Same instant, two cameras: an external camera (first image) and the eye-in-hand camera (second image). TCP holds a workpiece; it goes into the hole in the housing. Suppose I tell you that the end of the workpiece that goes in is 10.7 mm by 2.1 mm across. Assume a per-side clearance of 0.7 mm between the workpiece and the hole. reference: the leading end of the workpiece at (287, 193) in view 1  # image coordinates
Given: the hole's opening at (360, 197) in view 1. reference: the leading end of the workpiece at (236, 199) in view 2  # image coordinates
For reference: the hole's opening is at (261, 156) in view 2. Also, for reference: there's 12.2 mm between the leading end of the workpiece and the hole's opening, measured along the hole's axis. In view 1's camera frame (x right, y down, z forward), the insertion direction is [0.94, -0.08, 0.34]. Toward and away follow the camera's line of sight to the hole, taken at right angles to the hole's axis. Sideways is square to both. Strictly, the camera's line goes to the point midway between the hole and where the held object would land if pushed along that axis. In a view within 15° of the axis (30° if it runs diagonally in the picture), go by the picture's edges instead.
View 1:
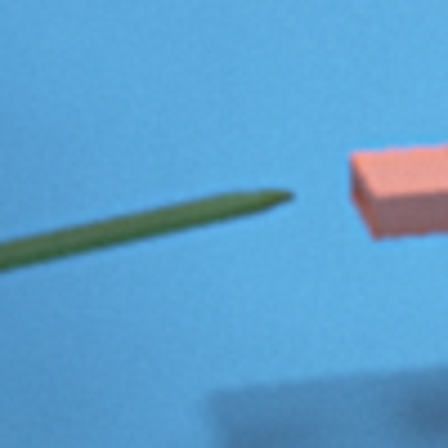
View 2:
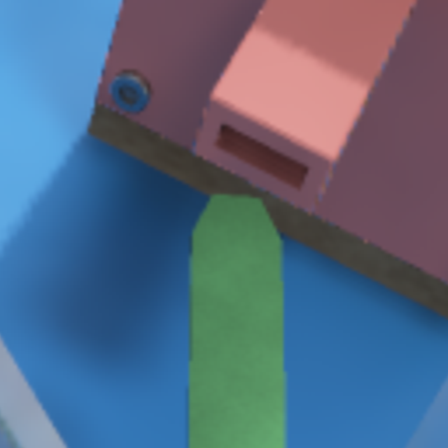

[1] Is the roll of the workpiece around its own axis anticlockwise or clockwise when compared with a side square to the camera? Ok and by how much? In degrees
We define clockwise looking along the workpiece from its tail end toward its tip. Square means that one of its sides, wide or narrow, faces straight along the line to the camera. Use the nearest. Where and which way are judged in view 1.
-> Hard to tell from this view: probably between 33° clockwise and 1° clockwise. A closer look or another angle would help.
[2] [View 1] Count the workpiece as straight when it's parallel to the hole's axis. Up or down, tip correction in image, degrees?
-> Down 7°
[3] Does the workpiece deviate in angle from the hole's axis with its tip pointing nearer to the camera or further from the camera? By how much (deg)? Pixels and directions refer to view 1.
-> Further, 17°
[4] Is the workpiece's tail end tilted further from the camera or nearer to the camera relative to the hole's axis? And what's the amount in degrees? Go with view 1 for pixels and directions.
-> Nearer, 17°
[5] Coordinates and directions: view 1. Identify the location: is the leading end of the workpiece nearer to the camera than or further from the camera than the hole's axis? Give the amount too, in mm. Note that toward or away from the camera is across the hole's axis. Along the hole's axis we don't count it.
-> Nearer, 1 mm
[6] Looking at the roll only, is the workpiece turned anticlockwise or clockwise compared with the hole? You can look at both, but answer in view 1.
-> Anticlockwise
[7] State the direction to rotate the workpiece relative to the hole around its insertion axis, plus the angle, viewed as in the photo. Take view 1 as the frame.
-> clockwise, 12°
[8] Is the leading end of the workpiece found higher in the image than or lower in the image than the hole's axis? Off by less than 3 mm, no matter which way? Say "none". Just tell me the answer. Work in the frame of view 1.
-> none
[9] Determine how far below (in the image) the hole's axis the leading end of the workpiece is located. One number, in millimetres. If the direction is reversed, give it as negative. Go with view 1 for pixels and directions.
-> -2
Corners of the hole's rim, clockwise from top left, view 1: (352, 173), (369, 202), (369, 221), (352, 192)
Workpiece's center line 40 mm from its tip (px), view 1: (54, 245)
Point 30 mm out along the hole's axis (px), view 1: (176, 212)
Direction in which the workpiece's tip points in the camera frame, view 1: [0.78, -0.19, 0.60]
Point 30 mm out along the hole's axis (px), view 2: (186, 297)
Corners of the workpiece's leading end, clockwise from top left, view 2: (213, 193), (259, 197), (258, 205), (212, 201)
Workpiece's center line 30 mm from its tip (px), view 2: (236, 376)
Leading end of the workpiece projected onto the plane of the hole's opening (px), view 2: (265, 145)
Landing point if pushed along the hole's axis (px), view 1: (360, 187)
